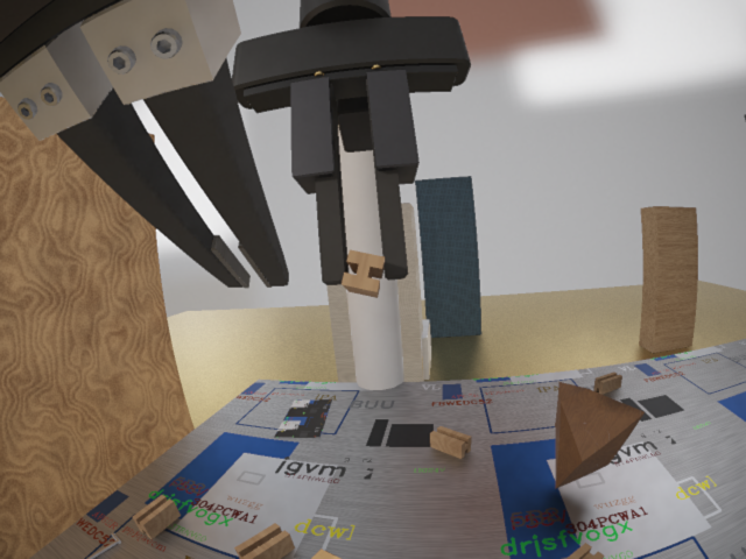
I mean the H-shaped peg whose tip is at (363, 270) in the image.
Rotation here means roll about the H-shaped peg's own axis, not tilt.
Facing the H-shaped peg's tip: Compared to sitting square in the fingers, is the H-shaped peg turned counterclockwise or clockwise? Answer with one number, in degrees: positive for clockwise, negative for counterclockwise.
17

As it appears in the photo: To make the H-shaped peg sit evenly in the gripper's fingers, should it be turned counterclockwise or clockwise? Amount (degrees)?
17° counterclockwise

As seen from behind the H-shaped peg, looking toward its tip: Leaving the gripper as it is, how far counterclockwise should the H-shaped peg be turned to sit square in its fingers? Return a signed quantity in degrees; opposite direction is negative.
-17

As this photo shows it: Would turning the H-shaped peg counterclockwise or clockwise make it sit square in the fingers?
counterclockwise
